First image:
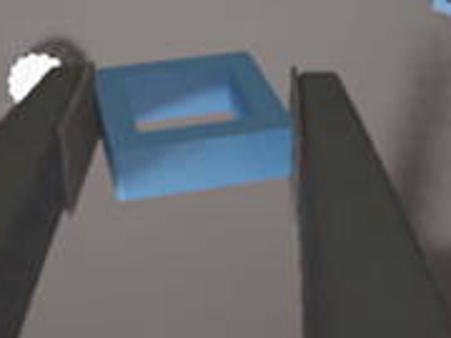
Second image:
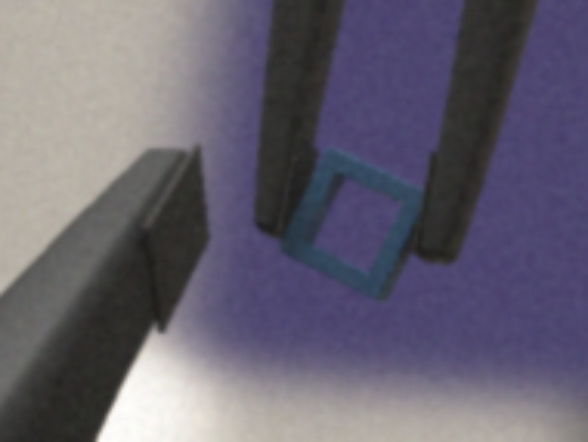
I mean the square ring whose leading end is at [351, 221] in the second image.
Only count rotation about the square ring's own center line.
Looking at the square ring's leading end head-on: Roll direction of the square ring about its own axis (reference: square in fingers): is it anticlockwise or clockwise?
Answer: Clockwise

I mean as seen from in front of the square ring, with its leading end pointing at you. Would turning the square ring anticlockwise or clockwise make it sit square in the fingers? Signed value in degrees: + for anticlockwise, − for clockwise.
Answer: 17

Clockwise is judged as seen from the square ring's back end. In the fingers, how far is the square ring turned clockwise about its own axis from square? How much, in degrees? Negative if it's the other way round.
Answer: -17

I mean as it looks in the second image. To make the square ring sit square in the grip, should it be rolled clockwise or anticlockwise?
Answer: Anticlockwise
